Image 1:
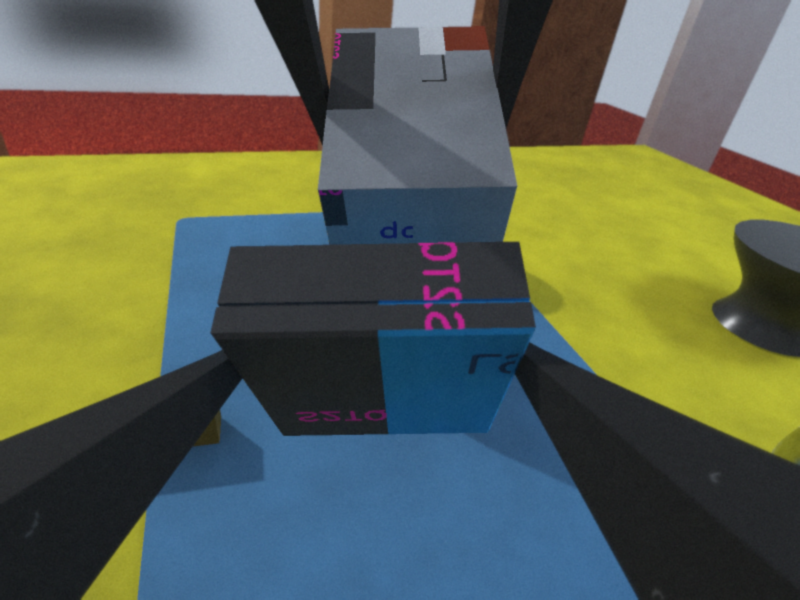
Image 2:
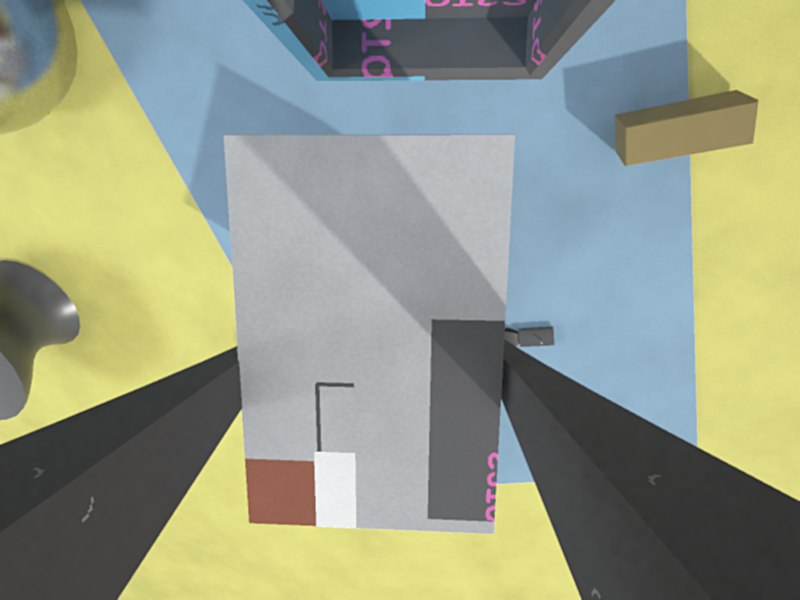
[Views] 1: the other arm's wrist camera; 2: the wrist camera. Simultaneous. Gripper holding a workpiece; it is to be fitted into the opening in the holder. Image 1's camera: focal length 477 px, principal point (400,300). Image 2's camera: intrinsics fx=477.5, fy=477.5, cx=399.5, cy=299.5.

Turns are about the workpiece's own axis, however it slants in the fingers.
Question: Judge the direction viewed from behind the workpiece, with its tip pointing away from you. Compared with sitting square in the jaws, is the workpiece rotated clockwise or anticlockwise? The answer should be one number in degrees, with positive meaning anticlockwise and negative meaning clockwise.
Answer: 3
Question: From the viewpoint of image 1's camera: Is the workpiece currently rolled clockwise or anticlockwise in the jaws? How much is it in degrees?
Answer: 3° clockwise
